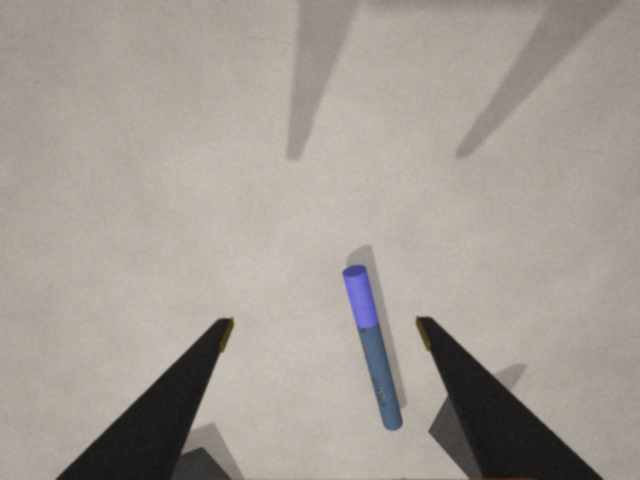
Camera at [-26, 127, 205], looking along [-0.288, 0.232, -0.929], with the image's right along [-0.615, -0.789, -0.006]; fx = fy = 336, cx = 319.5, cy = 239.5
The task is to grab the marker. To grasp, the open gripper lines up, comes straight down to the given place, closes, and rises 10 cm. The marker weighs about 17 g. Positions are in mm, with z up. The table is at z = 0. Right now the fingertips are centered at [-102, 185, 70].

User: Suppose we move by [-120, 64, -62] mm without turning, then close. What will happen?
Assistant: It's held firmly, and lifts cleanly.
